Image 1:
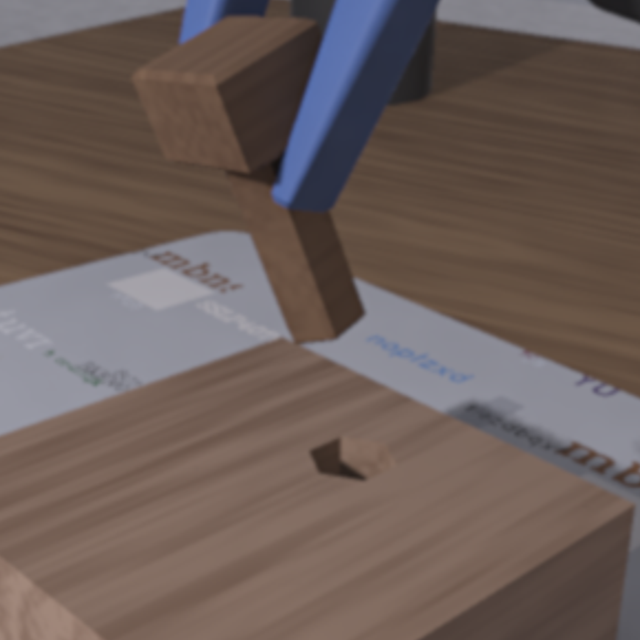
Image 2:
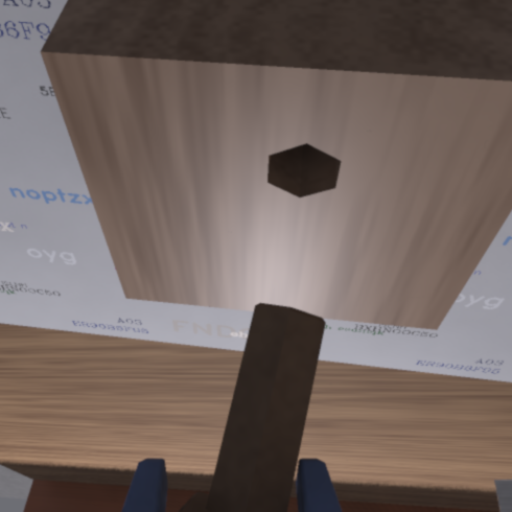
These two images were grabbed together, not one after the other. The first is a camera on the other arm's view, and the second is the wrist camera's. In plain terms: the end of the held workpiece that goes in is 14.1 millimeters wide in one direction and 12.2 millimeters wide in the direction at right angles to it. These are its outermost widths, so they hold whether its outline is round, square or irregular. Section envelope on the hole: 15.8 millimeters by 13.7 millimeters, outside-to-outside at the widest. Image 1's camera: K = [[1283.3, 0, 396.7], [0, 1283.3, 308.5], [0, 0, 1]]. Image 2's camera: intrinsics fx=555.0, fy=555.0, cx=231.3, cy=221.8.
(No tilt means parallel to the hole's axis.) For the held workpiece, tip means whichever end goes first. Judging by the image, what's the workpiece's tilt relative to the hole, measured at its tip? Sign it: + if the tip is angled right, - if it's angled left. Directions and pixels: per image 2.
8.9°

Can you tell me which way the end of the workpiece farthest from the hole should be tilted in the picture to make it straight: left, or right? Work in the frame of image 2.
Right

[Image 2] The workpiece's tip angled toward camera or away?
toward

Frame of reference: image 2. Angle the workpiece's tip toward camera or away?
away

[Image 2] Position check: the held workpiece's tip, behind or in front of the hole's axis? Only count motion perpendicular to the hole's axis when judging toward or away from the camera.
Behind

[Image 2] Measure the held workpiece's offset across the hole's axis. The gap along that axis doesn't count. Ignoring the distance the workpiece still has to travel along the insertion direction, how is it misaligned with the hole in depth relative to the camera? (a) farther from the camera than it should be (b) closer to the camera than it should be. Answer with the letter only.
a
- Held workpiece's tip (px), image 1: (326, 322)
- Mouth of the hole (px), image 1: (352, 458)
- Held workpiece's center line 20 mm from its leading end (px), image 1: (286, 216)
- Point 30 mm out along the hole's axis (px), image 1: (359, 296)
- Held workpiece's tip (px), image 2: (290, 312)
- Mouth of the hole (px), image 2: (303, 172)
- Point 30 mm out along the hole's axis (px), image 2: (294, 308)
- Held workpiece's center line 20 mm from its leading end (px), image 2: (264, 430)
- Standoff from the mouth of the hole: 27.2 mm
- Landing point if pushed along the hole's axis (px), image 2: (298, 194)
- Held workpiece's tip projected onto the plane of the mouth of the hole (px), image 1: (322, 470)

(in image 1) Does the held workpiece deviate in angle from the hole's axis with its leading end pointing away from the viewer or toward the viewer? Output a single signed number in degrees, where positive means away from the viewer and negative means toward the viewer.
8.0

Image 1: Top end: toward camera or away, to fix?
away
